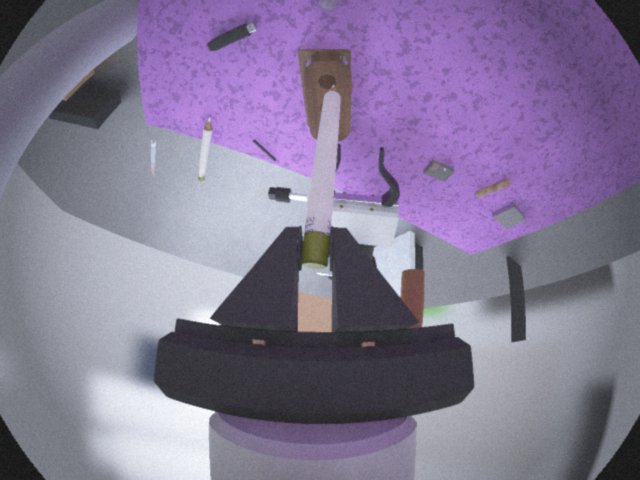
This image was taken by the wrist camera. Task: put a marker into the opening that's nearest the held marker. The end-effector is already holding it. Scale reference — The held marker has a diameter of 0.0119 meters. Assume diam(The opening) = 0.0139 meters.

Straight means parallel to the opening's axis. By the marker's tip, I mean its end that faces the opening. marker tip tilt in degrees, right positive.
5
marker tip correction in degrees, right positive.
-5
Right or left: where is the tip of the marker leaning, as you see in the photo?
right
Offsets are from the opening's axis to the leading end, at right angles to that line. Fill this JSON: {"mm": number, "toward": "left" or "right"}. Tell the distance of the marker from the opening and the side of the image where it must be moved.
{"mm": 4.8, "toward": "left"}
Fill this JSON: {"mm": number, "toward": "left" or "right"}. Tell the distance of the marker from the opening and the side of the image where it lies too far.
{"mm": 4.8, "toward": "right"}
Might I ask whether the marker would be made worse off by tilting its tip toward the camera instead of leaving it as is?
Yes
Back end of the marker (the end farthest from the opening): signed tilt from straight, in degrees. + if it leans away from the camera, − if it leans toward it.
3°
